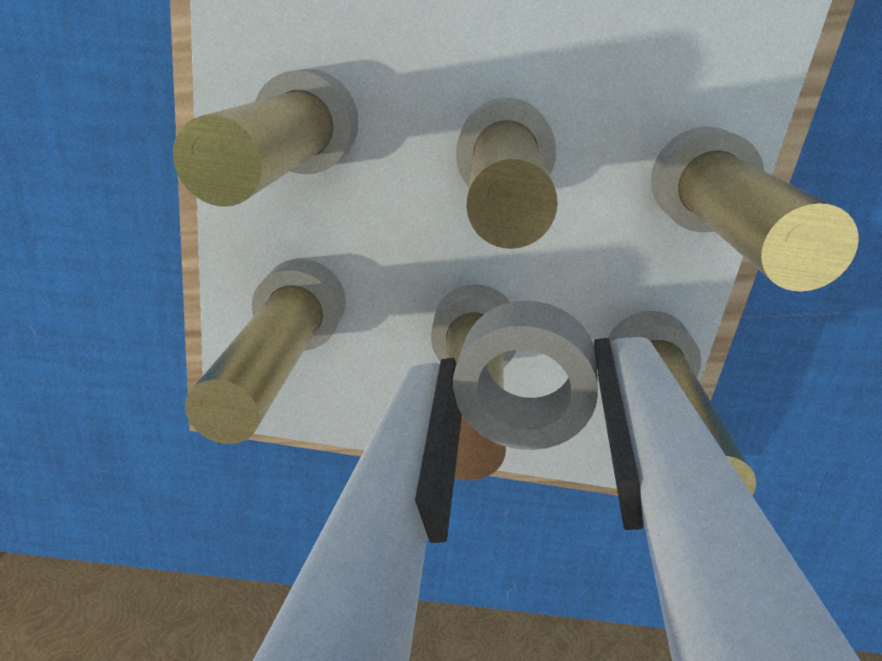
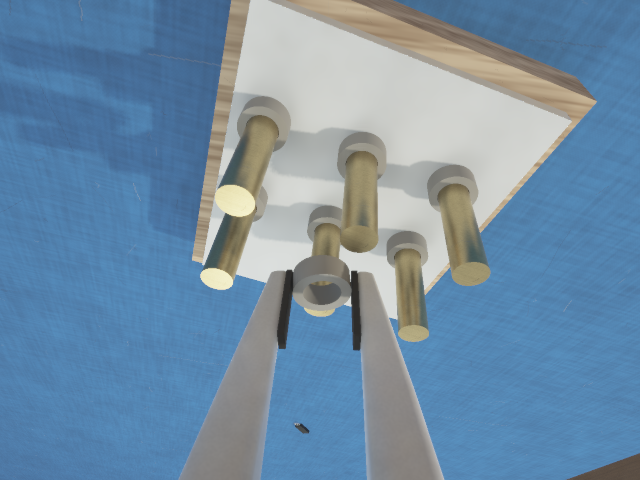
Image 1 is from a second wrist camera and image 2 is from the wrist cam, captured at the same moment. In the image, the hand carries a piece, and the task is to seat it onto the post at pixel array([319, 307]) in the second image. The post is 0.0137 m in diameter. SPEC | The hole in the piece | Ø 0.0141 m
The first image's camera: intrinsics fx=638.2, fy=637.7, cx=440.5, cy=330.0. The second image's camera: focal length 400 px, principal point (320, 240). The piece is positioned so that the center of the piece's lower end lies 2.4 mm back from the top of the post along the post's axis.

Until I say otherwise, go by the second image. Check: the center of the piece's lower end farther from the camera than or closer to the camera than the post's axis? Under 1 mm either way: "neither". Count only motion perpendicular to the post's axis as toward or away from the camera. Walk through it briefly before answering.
The second image: leading end at (321, 273), post at (319, 307)
The first image: leading end at (528, 360), post at (511, 205)
Let g be the gap along the axis, d the offset away from the second image's camera, and s the offset to the right in the second image
s ≈ -0.8 mm
In the second image it looks -12.8 mm out along the axis: 0.81 g + 0.58 d = -12.8
In the first image it looks 25.2 mm out along the axis: 0.24 g - 0.97 d - 0.04 s = 25.2
Solving: g = 2.4 mm, d = -25.4 mm
Final answer: Closer
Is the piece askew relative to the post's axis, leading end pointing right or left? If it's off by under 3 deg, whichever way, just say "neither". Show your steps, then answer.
Leading end at (321, 273)
10 mm back along its center line: (322, 294)
If it were straight, that would be at (318, 294)
The difference has a component of 3.4 px right
At about 2.72 px/mm, that's 3.4 / 2.72 = 1.2 mm
Its back end leans asin(1.2 / 10) = 7° that way, so its leading end points left
Final answer: Left
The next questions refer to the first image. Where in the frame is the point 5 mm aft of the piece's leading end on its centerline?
(526, 376)
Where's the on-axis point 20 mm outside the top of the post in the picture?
(516, 243)
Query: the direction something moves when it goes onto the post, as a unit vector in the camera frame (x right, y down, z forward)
[0.07, -0.42, 0.91]
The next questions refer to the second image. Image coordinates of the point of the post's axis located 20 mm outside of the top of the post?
(314, 348)
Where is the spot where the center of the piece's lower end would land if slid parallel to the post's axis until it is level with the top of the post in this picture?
(321, 269)
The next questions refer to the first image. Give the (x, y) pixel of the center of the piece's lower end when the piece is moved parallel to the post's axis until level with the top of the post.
(527, 354)
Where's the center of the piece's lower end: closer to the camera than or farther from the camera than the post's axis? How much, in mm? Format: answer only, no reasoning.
Farther, 25.4 mm
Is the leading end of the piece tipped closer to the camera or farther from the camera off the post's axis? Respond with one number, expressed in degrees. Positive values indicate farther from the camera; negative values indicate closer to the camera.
-1
